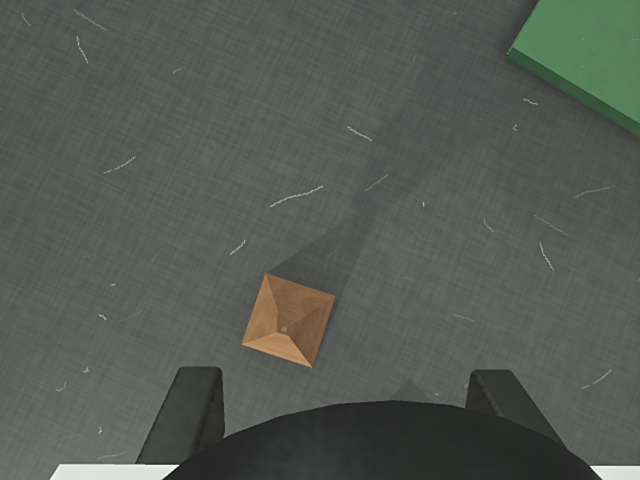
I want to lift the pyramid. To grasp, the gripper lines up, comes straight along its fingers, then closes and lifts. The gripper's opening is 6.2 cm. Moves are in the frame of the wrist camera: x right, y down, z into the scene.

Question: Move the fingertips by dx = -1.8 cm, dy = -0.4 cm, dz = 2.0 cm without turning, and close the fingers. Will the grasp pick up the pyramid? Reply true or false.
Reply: false

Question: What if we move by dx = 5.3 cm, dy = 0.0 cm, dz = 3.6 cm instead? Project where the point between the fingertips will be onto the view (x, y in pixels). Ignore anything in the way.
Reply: (494, 360)

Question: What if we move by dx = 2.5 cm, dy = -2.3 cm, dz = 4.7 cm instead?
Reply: (404, 289)
